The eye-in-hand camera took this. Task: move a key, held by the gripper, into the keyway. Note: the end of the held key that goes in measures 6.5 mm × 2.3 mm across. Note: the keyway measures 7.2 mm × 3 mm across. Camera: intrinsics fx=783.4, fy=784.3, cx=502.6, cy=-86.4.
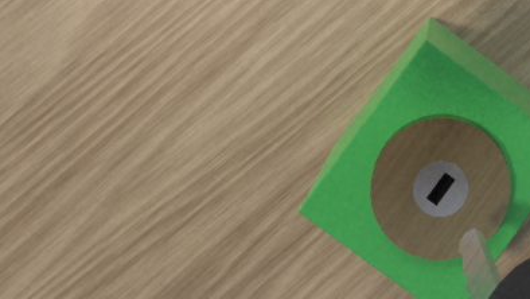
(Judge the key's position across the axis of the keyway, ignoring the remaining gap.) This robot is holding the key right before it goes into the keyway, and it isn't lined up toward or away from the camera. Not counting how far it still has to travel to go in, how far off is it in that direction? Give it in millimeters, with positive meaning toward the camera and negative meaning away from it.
-4.4 mm

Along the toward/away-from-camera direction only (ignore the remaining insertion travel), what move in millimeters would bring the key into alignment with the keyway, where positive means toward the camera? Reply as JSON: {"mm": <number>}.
{"mm": 4.4}

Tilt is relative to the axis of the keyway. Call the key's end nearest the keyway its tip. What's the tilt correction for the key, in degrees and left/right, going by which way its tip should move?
5.4° right

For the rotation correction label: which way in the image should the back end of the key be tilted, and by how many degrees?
Left, 5.4°

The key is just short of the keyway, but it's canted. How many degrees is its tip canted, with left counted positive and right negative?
+5.4°

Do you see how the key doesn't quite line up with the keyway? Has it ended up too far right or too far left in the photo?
It's ended up too far right.

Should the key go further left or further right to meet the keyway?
left

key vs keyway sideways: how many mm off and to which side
5.3 mm, right
